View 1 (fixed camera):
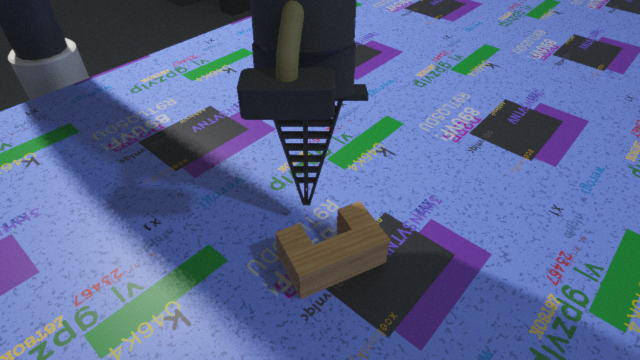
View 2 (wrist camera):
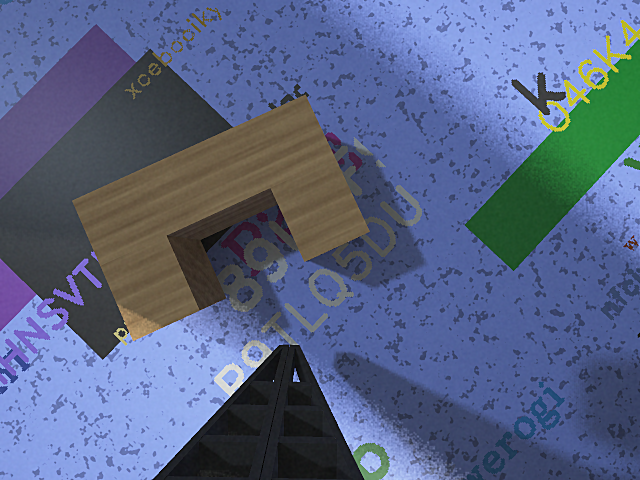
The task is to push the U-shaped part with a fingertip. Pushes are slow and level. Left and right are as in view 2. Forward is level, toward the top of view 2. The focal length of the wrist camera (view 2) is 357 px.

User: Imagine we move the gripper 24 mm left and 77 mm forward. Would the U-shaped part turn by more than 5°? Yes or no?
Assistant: Yes

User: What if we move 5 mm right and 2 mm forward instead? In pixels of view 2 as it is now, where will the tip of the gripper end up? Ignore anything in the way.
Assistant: (304, 349)

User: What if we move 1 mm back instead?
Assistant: (289, 358)

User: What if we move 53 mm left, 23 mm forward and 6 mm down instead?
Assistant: (143, 283)

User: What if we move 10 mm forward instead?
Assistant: (289, 323)

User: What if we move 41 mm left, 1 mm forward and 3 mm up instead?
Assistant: (164, 354)

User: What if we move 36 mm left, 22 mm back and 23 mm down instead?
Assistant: (204, 392)
